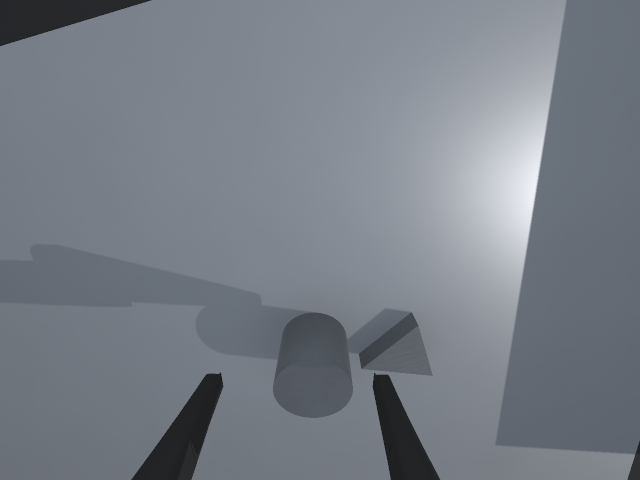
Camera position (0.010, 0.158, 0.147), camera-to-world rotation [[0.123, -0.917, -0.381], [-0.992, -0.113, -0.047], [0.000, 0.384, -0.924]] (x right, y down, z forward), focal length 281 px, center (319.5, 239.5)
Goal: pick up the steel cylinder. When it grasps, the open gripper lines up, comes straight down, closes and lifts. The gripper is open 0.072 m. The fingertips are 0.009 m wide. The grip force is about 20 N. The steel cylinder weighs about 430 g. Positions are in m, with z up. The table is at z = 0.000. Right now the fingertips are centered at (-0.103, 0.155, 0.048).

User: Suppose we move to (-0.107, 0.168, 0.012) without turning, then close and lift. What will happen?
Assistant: A finger hits the steel cylinder on the way in.

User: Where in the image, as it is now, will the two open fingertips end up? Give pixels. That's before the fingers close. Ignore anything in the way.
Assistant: (220, 330) and (340, 330)

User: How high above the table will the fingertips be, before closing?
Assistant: 0.012 m
